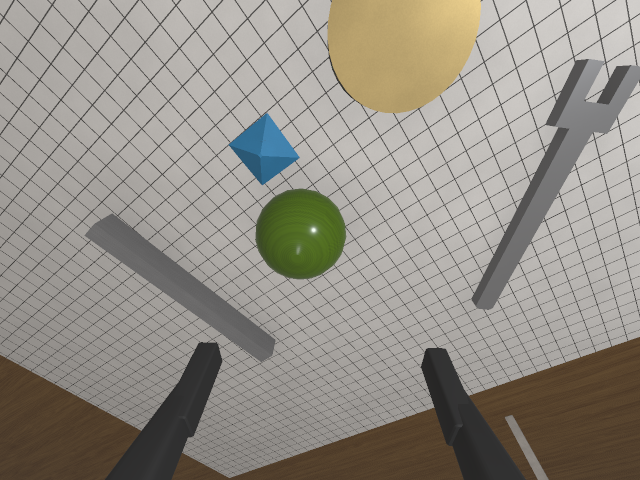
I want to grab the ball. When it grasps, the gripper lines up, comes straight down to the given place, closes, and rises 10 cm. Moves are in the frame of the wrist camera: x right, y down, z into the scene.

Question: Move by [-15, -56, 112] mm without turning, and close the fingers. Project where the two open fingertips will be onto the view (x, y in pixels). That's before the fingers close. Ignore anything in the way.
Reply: [251, 228] and [353, 230]

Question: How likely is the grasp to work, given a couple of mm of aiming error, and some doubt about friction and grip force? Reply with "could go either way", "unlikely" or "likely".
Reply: likely

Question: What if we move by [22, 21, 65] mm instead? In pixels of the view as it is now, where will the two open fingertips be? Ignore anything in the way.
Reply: [290, 344] and [419, 347]

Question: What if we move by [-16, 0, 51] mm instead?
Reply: [224, 317] and [363, 321]
